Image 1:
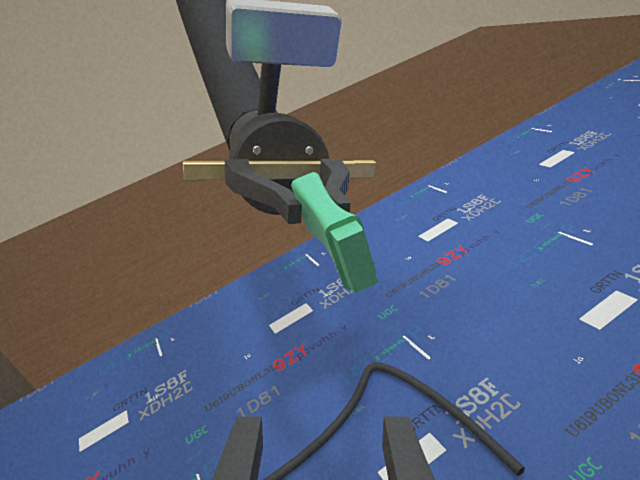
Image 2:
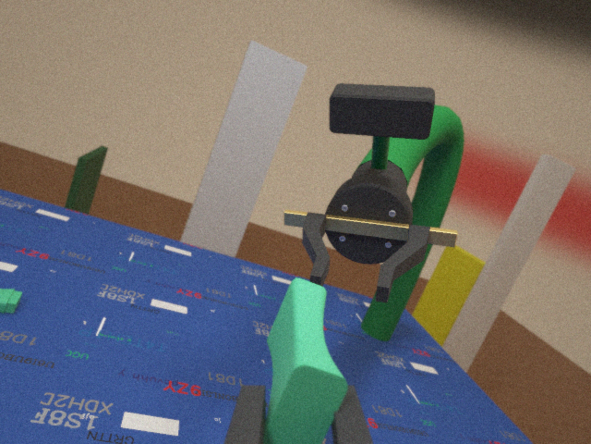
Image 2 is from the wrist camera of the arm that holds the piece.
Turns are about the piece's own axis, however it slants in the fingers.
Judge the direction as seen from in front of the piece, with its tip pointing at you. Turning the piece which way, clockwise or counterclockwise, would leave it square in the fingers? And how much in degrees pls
clockwise, 22°
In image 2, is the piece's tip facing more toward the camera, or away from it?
away
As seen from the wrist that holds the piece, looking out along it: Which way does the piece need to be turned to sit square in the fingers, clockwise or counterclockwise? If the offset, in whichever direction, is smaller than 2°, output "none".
counterclockwise
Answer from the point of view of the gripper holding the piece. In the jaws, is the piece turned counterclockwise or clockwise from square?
clockwise
